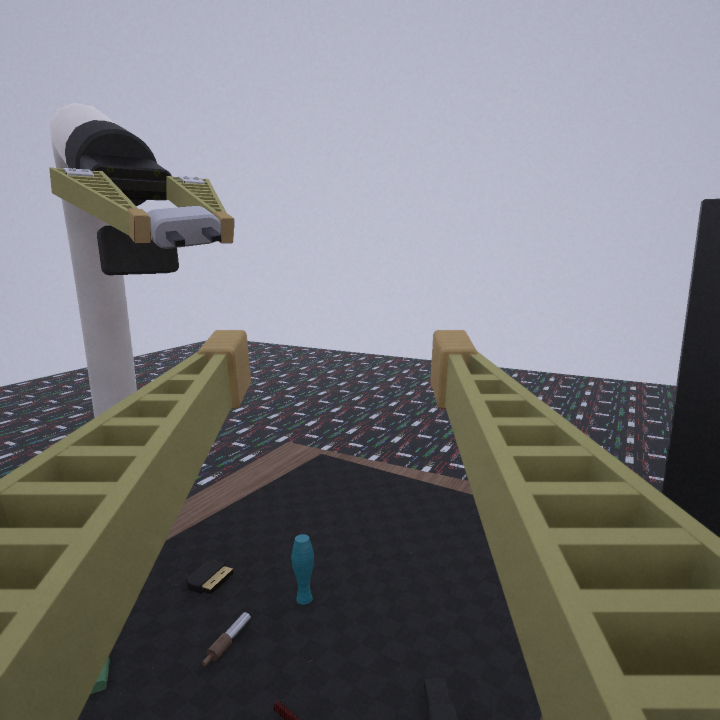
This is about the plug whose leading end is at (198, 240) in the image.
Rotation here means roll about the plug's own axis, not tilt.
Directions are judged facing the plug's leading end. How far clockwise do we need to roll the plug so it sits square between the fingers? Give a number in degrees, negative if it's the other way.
6.8

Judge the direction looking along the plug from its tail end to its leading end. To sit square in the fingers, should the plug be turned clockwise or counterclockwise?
counterclockwise

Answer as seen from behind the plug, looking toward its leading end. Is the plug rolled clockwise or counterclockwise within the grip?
clockwise

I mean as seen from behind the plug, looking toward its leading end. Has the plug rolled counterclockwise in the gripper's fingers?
no
